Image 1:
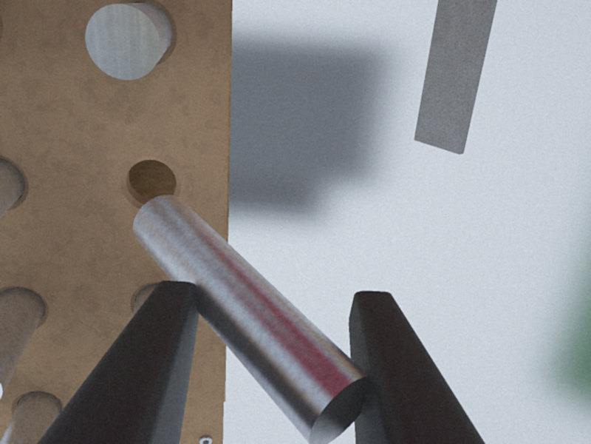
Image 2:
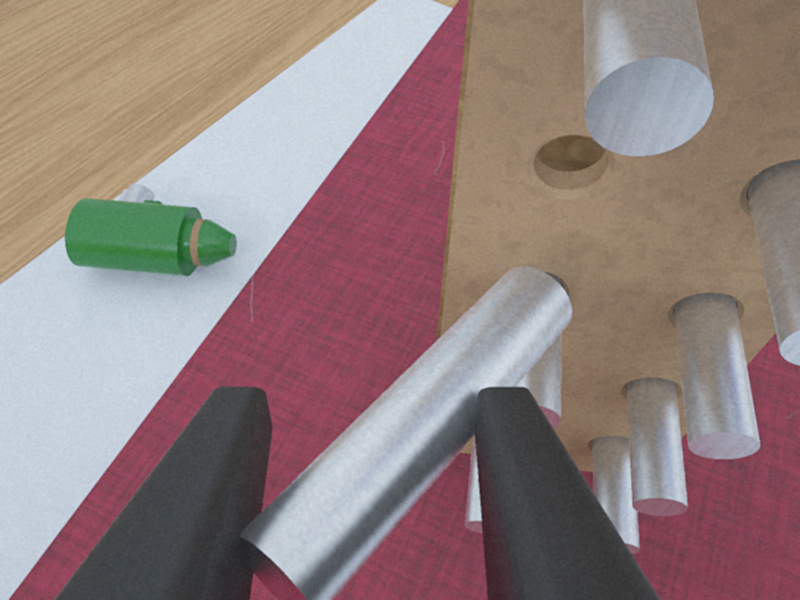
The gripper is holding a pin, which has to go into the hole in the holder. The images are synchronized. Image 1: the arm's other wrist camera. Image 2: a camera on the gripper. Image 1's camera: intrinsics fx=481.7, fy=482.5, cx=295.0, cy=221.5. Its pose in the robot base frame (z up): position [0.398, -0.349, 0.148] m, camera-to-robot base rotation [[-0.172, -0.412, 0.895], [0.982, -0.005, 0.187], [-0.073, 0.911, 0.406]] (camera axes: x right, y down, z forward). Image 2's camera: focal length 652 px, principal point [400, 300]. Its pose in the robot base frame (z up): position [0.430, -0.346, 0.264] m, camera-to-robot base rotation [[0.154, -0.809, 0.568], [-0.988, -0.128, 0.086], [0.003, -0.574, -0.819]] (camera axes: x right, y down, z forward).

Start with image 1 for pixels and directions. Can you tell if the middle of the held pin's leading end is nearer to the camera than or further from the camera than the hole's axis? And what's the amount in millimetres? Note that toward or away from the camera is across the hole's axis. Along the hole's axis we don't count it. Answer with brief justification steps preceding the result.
Image 1: tip at [161, 221], hole at [151, 184]
Image 2: tip at [535, 300], hole at [570, 168]
Let g be the gap along the axis, d the offset away from image 1's camera, and s the offset to the right in image 1
s ≈ 3.8 mm
In image 1 it looks 6.3 mm out along the axis: 0.36 g + 0.93 d - 0.04 s = 6.3
In image 2 it looks 18.3 mm out along the axis: 0.68 g - 0.66 d - 0.32 s = 18.3
Solving: g = 25.8 mm, d = -3.0 mm
Answer: Nearer, 3.0 mm

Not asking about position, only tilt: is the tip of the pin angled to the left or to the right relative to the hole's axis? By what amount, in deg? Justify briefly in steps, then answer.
Tip at [161, 221]
50 mm back along its center line: [337, 406]
If it were straight, that would be at [123, 426]
The difference has a component of 219.2 px to the right
At about 8.44 px/mm, that's 219.2 / 8.44 = 26.0 mm
Its tail end leans asin(26.0 / 50) = 31° that way, so its tip points to the left
Answer: Left, 31°

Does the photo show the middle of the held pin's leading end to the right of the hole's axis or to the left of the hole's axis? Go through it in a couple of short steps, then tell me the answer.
Tip at [161, 221], hole at [151, 184]
Gap along the axis ≈ 25.8 mm
Pushed straight in, it lands at [169, 177]
Its miss has a component of 16.3 px to the right
Scale that way ≈ 4.32 px/mm
Offset = 16.3 / 4.32 = 3.8 mm
Answer: Right

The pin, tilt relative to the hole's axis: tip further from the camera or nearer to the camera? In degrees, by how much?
Nearer, 1°
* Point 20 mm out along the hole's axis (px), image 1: [141, 218]
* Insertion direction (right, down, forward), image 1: [-0.17, -0.41, 0.89]
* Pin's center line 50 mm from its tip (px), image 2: [281, 572]
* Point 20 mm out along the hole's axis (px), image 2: [569, 264]
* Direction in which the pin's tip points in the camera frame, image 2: [0.62, -0.54, 0.56]
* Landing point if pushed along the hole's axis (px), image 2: [540, 174]

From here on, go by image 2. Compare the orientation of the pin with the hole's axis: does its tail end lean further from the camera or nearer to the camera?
Nearer

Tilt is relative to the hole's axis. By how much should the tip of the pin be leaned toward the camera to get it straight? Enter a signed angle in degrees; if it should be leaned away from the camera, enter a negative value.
15°

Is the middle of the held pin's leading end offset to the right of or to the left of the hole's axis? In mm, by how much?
Left, 4.7 mm

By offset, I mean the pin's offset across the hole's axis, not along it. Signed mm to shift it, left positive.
-4.7 mm
